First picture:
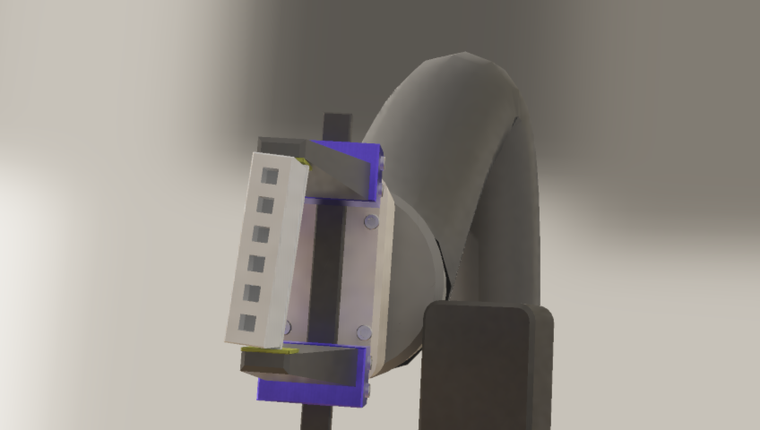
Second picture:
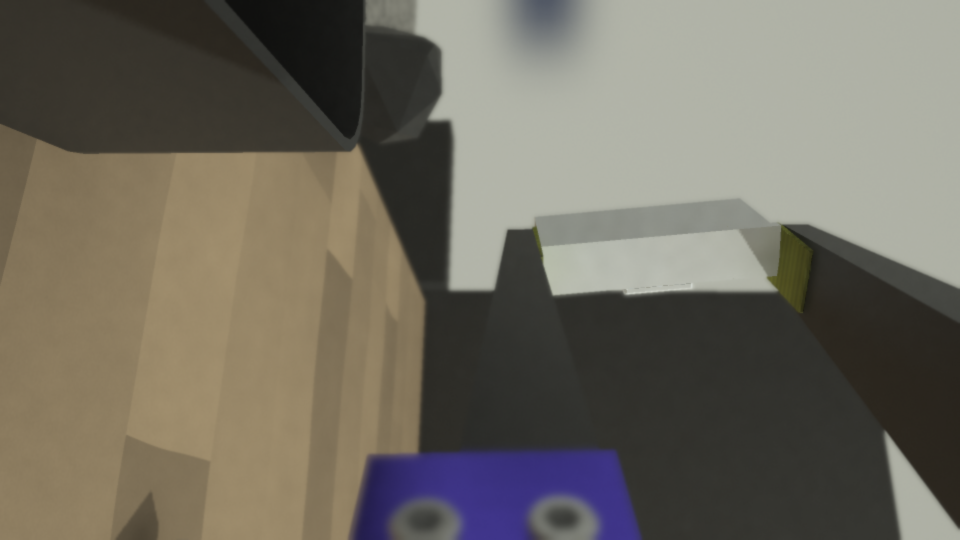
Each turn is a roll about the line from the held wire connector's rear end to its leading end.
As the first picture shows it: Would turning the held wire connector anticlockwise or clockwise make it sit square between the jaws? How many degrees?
4 deg anticlockwise
